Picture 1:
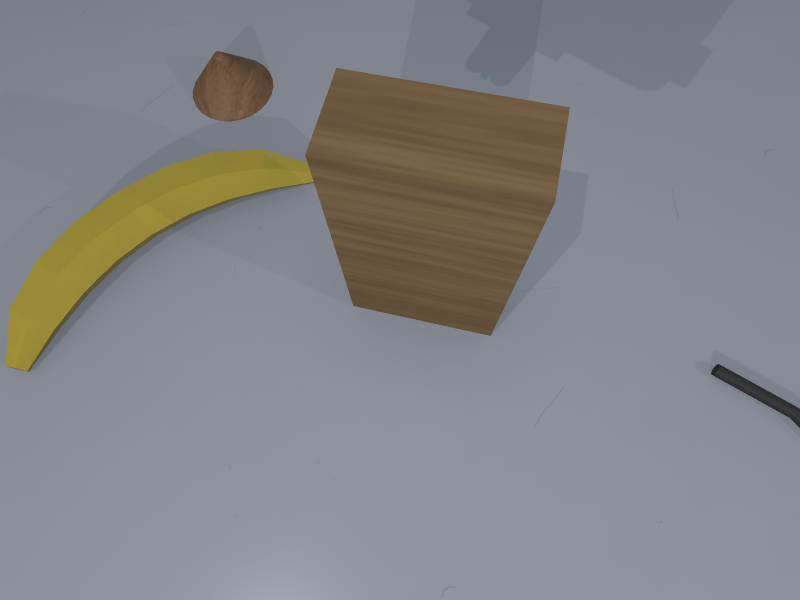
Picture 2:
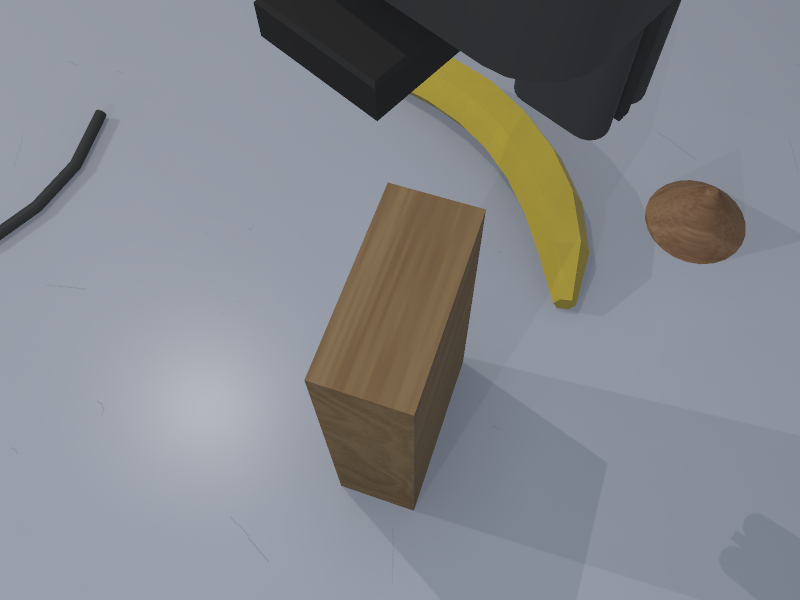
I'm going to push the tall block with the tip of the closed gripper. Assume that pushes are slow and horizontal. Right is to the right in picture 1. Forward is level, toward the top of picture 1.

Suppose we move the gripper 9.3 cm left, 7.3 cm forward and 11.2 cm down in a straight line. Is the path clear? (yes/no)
yes
